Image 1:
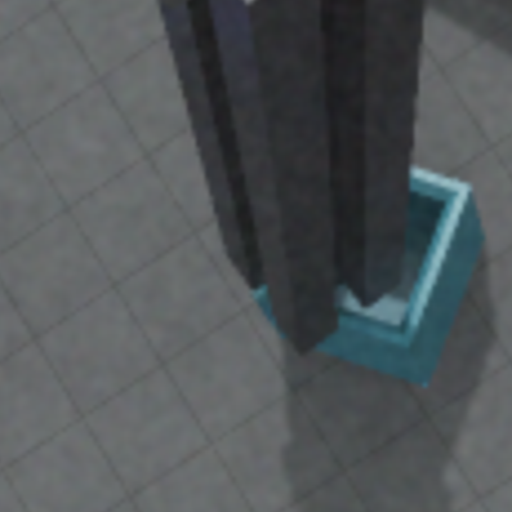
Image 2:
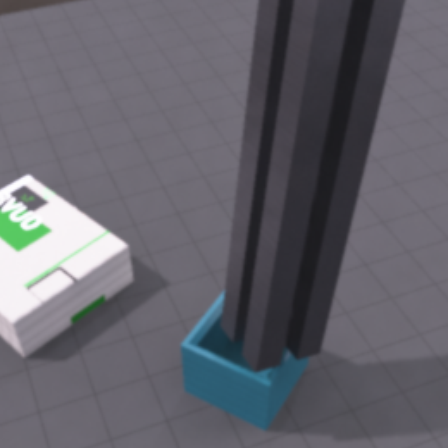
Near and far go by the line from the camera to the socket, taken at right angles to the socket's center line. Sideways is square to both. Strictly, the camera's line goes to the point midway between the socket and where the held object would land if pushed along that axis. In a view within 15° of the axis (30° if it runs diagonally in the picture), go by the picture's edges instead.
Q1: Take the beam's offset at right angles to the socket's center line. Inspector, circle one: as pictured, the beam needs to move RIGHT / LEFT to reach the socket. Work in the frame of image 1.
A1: Right
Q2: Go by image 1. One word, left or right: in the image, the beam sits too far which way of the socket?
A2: left
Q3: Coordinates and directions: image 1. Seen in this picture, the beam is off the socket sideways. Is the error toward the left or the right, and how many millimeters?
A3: Toward the left, 8.7 mm
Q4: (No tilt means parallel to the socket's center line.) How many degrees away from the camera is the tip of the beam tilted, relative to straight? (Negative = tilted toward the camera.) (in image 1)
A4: 8°
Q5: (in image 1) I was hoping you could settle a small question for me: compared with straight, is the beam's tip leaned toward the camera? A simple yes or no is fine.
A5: No
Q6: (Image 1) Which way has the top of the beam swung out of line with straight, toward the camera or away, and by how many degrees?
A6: Toward the camera, 8°
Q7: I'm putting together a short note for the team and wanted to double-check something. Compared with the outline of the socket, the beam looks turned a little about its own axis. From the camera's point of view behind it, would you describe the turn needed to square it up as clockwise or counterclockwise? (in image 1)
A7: Counterclockwise
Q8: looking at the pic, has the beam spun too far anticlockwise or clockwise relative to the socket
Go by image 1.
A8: clockwise
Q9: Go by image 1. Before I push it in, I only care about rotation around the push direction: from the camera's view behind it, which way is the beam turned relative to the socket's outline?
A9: Clockwise
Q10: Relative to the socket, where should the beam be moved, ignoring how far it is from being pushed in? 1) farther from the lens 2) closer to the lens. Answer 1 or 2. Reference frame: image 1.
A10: 1
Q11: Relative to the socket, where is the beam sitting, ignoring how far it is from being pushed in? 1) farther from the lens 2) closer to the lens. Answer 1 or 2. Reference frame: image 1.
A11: 2
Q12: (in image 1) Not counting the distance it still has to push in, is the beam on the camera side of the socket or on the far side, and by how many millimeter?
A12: On the camera side, 2.9 mm.
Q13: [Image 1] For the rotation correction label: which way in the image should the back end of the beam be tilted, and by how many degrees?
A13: Left, 7°
